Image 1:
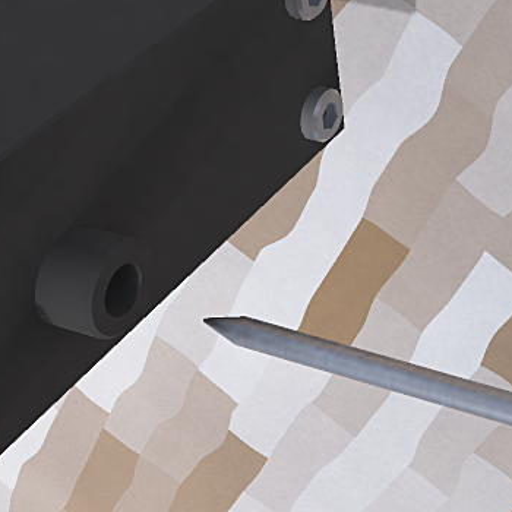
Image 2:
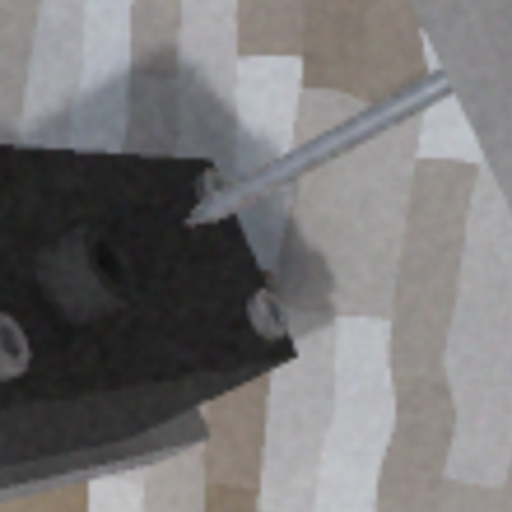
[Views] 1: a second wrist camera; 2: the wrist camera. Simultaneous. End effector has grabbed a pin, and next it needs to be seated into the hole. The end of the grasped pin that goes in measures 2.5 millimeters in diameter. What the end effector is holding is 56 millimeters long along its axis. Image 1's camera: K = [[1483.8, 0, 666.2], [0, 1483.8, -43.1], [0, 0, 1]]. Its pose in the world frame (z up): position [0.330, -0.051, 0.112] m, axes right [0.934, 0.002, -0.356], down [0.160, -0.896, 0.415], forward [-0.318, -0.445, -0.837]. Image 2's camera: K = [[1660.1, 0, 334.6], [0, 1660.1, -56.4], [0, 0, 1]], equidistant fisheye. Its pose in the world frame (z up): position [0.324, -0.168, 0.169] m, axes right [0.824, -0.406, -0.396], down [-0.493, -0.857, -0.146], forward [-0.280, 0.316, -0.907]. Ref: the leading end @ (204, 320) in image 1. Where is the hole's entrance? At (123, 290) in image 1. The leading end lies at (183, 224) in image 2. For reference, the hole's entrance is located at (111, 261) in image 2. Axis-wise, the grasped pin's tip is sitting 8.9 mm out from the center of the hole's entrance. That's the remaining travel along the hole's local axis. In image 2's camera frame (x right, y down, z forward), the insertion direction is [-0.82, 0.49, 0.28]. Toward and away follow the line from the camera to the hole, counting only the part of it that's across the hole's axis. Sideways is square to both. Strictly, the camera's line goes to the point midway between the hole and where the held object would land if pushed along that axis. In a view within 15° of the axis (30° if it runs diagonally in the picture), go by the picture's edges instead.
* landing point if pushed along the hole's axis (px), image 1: (120, 296)

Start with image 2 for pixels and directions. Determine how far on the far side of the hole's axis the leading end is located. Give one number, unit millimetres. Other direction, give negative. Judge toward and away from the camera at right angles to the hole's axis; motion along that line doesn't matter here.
-0.6

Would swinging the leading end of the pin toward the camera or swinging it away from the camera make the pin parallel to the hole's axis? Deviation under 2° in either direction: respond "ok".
ok
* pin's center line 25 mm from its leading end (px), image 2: (408, 102)
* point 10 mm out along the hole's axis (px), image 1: (218, 316)
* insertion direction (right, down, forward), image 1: [-0.93, -0.16, 0.32]
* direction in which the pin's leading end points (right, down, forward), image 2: [-0.83, 0.49, 0.28]
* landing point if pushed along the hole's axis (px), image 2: (109, 264)
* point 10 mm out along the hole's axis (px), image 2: (193, 217)
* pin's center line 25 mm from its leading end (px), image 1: (461, 394)
